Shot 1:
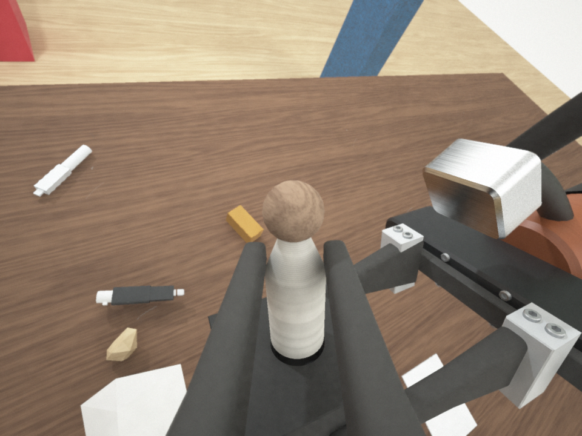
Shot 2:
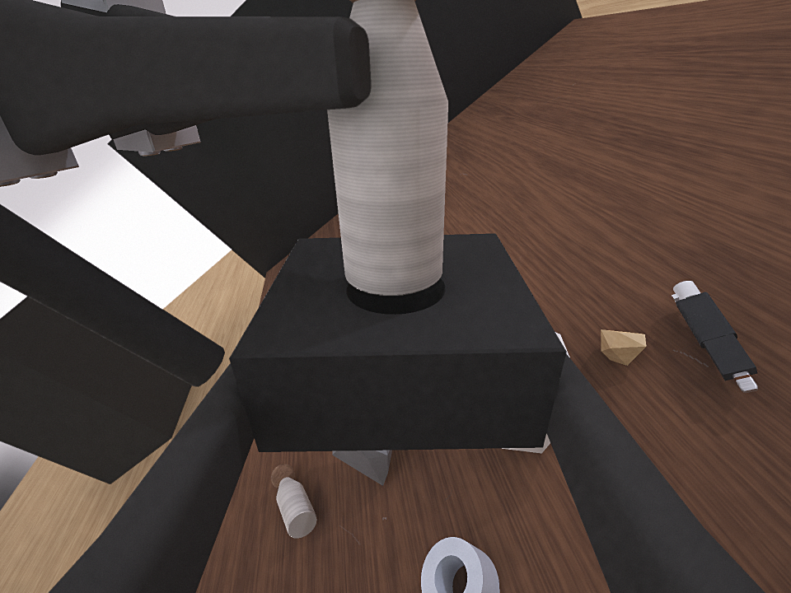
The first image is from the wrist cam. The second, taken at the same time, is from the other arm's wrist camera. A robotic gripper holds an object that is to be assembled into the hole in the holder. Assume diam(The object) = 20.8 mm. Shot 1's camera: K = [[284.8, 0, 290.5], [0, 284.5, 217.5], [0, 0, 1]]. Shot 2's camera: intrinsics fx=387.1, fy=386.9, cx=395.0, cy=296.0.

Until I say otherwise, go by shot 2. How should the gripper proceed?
It's lined up and straight, so guide it straight in.
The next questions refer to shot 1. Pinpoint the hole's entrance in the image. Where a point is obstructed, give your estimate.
(297, 340)
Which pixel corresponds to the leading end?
(297, 335)
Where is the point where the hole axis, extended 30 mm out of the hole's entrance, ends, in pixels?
(295, 283)
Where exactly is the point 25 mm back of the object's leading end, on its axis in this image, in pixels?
(295, 286)
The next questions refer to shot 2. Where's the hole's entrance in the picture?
(395, 287)
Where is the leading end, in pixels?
(393, 272)
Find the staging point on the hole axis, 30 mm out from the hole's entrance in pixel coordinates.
(391, 142)
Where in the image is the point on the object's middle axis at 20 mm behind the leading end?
(390, 178)
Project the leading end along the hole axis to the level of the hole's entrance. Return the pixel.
(394, 287)
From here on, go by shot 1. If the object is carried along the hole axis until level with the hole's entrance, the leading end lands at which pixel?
(297, 341)
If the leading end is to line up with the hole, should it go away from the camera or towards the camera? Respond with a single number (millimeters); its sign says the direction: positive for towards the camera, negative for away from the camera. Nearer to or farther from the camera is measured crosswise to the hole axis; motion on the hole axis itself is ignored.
-0.4
